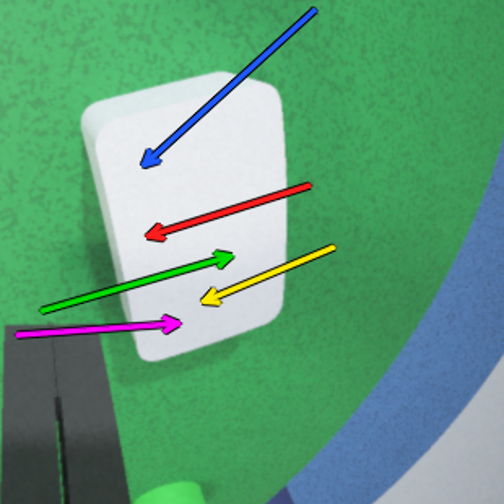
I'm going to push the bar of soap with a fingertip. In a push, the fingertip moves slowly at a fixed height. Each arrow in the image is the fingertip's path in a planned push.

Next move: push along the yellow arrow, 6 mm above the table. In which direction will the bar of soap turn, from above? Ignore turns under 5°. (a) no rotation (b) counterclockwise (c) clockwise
c
